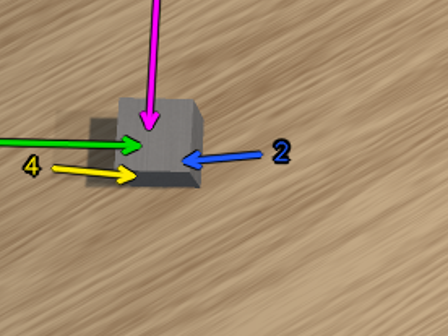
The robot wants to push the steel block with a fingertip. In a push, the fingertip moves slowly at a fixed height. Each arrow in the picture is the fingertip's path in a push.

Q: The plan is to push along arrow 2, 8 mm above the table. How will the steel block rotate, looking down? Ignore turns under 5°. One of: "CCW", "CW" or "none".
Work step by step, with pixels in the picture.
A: The push goes from (259, 154) to (185, 161).
In the picture, it goes mostly left.
The center of mass is at (161, 144).
The push's line passes below the center of mass.
Pushing left, below the center of mass, turns it clockwise.
Answer: CW
